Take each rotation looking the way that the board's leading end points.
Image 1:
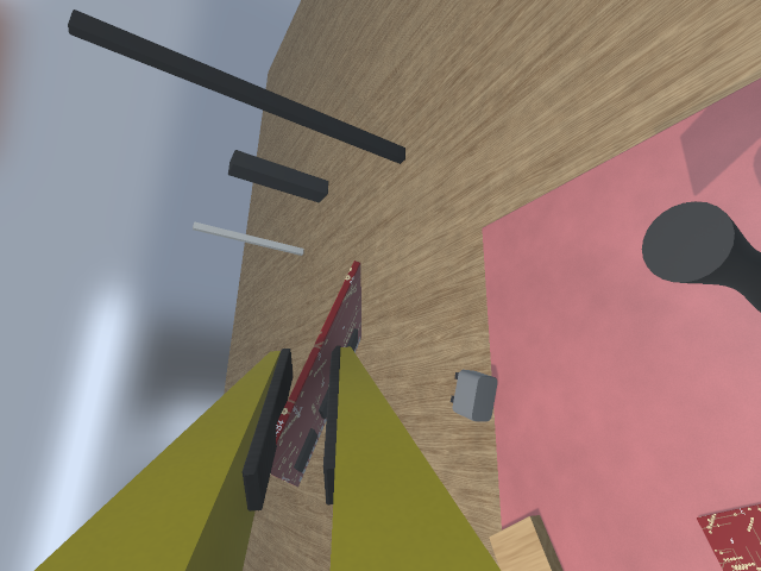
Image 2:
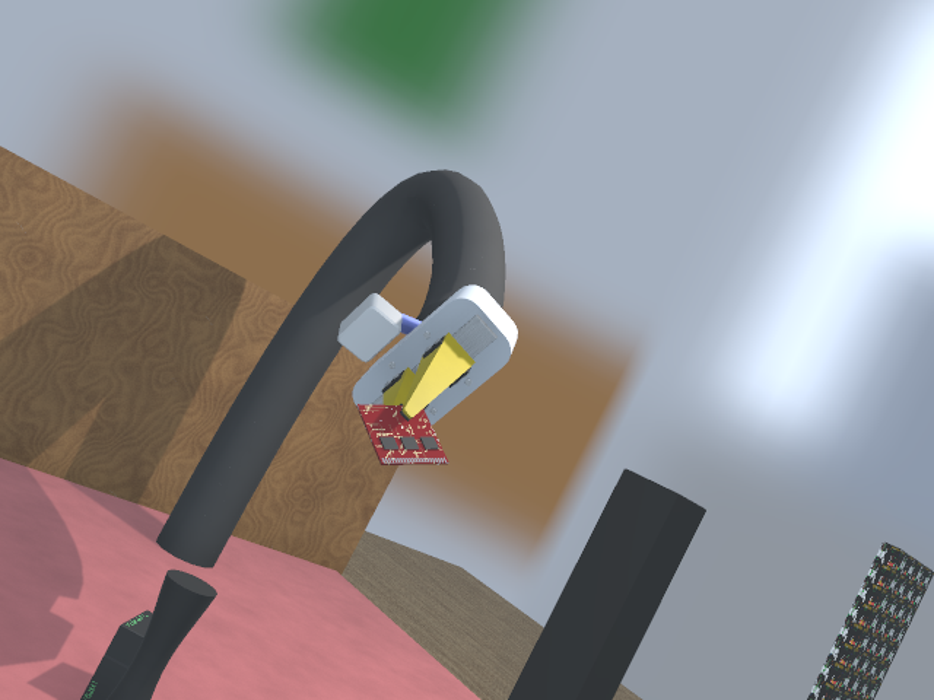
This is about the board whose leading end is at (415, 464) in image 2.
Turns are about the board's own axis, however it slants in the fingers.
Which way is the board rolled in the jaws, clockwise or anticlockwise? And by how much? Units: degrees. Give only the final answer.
25 deg clockwise
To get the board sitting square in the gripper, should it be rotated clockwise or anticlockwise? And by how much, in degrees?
25 deg anticlockwise
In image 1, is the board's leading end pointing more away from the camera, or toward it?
Away
